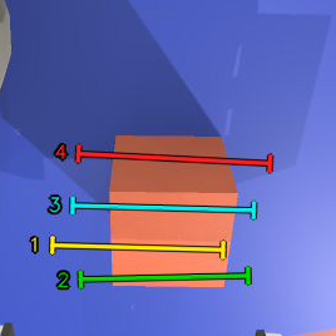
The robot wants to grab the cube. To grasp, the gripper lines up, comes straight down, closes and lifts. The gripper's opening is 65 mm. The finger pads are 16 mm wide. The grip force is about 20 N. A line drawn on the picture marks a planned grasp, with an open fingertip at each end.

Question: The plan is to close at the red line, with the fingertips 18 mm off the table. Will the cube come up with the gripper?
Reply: Yes
